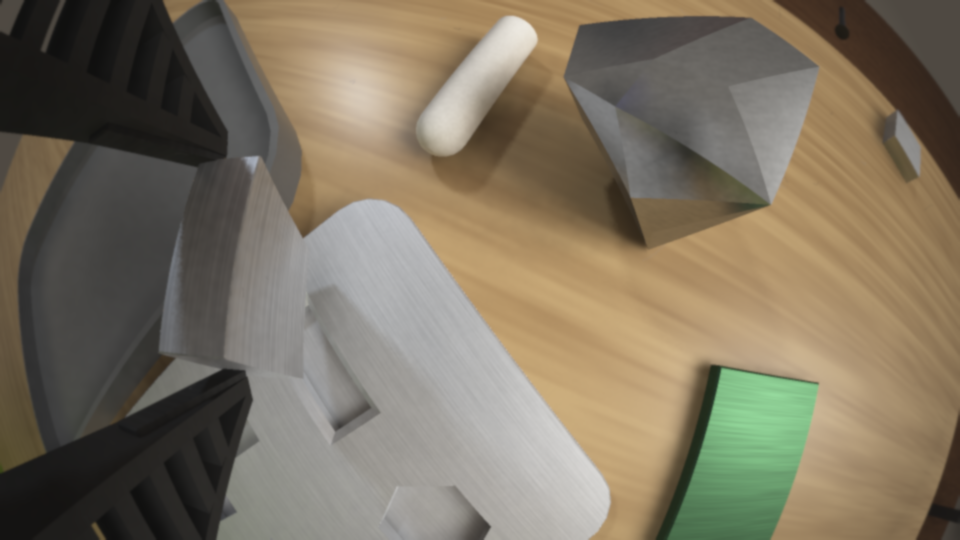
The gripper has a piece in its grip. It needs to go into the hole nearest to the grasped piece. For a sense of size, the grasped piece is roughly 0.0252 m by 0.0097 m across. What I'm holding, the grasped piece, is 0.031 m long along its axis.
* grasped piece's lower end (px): (282, 312)
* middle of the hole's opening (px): (315, 369)
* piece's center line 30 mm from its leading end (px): (208, 249)
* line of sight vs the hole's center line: 30°

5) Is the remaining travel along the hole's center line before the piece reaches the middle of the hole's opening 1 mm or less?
no
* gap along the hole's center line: 9.5 mm
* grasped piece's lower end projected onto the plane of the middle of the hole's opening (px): (306, 315)
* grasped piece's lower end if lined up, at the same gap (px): (291, 372)

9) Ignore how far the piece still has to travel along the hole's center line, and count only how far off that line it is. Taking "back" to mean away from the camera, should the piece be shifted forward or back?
forward

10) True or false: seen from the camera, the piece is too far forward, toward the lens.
False

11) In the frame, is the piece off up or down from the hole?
up

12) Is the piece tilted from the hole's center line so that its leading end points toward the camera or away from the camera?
away

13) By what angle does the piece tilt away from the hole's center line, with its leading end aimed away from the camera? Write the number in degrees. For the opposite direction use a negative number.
16

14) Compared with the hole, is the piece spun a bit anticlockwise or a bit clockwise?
clockwise

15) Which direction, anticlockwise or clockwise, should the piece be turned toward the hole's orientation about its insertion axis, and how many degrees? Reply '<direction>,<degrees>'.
anticlockwise,32

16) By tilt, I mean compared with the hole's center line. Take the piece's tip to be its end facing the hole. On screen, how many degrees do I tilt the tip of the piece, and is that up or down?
9°, up

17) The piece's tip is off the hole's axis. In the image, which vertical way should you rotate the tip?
Up
